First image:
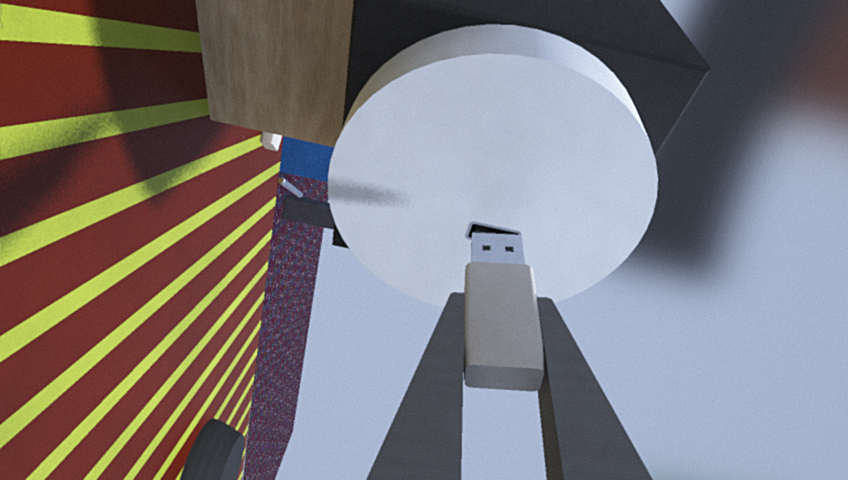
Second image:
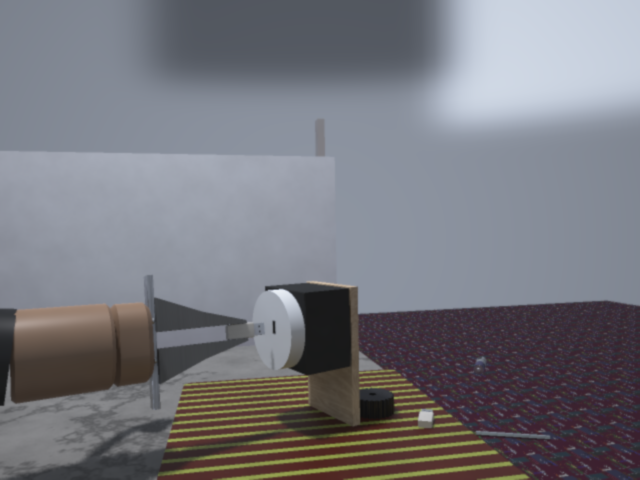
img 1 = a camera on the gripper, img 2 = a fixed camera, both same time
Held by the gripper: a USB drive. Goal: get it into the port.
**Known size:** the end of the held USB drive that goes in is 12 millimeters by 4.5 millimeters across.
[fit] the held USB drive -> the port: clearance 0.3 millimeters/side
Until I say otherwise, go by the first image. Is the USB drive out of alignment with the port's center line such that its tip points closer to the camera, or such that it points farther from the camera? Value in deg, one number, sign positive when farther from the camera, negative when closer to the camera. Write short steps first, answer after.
If it were straight, the USB drive would be seen about 43° from end-on
It's seen about 40° from end-on
Its rear end leans 43 - 40 = 3° closer to the camera, so its tip points farther from the camera
So: 3
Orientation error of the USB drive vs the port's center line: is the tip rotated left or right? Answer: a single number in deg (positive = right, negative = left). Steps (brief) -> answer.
Tip at [496, 240]
30 mm back along its center line: [501, 337]
If it were straight, that would be at [496, 343]
The difference has a component of 4.3 px right
At about 5.1 px/mm, that's 4.3 / 5.1 = 0.8 mm
Its rear end leans asin(0.8 / 30) = 2° that way, so its tip points left
So: -2
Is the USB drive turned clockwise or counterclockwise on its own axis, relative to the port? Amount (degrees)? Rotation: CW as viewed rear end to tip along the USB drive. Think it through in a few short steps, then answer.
Across its tip, its midline runs from [471, 239] to [521, 241]
Matched to the port, that would run from [472, 235] to [519, 245]
So it's rolled about 11° counterclockwise
So: 11 degrees counterclockwise
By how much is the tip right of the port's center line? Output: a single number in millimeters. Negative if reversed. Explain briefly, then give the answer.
Tip at [496, 240], port at [493, 235]
Gap along the axis ≈ 8.6 mm
Pushed straight in, it lands at [496, 217]
Its miss has a component of 2.9 px right
Scale that way ≈ 3.87 px/mm
Offset = 2.9 / 3.87 = 0.7 mm
So: 0.7
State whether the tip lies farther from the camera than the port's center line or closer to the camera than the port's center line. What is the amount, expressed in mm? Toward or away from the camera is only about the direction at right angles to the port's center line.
6.1 mm closer
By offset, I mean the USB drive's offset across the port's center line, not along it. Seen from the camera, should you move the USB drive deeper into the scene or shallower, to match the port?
Deeper
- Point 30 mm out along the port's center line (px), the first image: [493, 326]
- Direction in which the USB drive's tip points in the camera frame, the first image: [0.07, -0.64, 0.77]
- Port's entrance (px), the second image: [274, 327]
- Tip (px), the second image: [263, 328]
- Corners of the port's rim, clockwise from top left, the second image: [272, 320], [275, 321], [275, 333], [272, 333]
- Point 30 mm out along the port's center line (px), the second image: [247, 330]
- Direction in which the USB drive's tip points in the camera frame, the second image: [0.86, -0.01, 0.52]
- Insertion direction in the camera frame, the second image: [0.82, -0.02, 0.57]
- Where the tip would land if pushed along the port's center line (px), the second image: [271, 327]
